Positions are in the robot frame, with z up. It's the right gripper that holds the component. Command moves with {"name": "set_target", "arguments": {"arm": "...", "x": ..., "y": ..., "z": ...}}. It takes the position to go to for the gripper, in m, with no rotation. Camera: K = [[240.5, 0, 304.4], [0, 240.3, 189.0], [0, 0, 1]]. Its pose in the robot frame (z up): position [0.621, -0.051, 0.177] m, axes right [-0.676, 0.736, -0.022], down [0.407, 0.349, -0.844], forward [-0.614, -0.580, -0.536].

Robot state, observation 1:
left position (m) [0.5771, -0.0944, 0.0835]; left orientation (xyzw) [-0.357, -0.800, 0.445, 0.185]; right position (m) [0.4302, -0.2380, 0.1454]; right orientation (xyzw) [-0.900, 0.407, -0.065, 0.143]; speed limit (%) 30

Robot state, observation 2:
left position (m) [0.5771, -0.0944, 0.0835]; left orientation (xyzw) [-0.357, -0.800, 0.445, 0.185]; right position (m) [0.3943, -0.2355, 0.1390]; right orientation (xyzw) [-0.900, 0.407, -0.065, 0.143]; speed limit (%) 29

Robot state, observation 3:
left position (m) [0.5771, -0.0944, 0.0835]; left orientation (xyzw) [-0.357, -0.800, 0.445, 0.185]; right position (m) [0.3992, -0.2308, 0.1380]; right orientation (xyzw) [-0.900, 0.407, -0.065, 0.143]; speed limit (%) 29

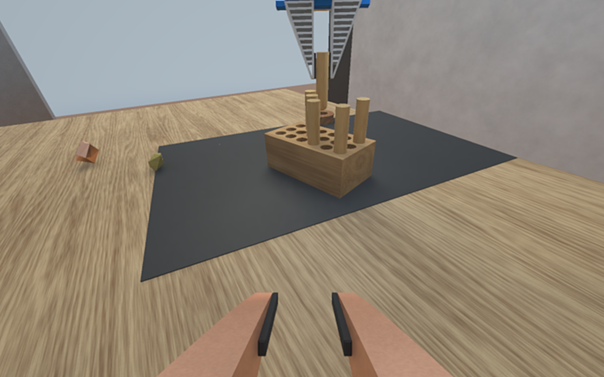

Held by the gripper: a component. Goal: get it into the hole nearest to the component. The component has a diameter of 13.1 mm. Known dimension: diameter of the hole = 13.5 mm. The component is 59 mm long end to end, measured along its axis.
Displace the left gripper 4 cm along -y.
{"name": "set_target", "arguments": {"arm": "left", "x": 0.5771, "y": -0.1344, "z": 0.0835}}
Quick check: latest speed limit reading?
29%
